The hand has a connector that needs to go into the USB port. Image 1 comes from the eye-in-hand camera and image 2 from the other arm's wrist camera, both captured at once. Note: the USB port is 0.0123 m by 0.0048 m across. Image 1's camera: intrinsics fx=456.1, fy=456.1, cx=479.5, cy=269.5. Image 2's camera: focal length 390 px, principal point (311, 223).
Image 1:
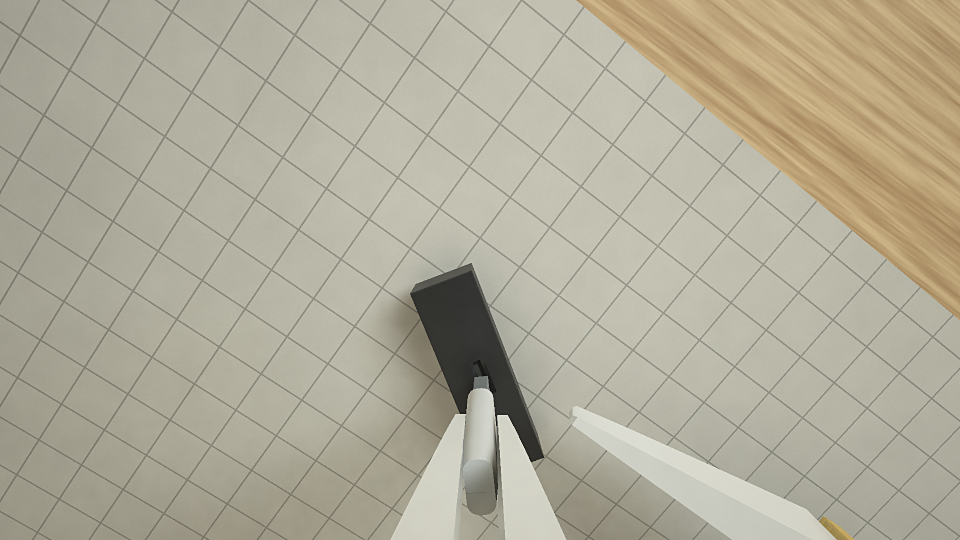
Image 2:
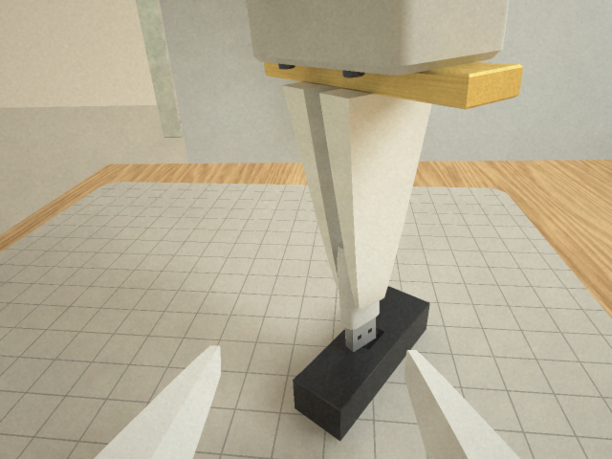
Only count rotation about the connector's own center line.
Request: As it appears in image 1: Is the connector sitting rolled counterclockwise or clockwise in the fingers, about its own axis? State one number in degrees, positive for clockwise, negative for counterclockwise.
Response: -7
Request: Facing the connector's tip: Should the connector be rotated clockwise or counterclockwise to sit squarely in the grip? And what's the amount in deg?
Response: Counterclockwise, 7°
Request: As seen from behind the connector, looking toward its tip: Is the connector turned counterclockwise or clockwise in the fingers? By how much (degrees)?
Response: Counterclockwise, 7°
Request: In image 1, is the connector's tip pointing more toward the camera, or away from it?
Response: Away
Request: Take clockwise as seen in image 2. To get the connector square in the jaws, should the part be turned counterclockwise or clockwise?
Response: Clockwise
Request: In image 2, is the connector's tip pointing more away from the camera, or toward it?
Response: Away
